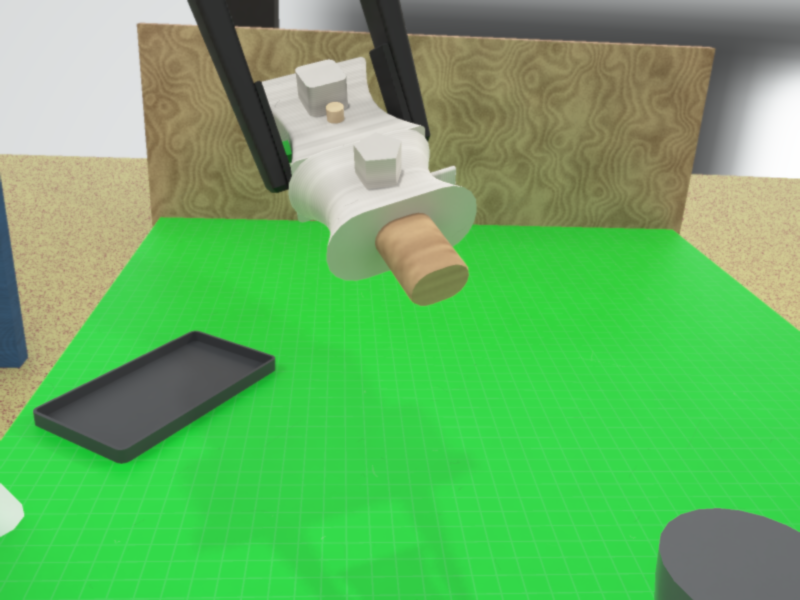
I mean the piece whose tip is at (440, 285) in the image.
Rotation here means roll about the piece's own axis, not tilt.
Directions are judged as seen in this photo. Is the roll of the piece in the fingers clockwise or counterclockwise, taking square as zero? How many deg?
clockwise, 2.9°
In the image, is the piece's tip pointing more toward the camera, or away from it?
toward
